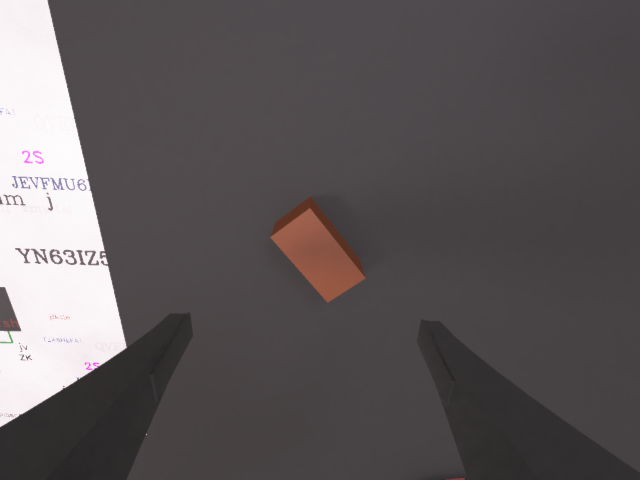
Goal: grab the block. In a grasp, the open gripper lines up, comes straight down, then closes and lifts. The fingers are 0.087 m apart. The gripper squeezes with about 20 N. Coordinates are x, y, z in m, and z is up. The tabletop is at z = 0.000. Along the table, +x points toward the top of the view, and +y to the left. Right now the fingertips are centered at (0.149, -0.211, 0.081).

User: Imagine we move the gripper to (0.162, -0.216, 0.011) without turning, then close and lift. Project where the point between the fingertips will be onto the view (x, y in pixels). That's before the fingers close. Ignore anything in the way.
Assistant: (317, 231)

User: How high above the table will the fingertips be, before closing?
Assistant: 0.011 m

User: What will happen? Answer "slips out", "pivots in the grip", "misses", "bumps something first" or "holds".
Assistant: holds
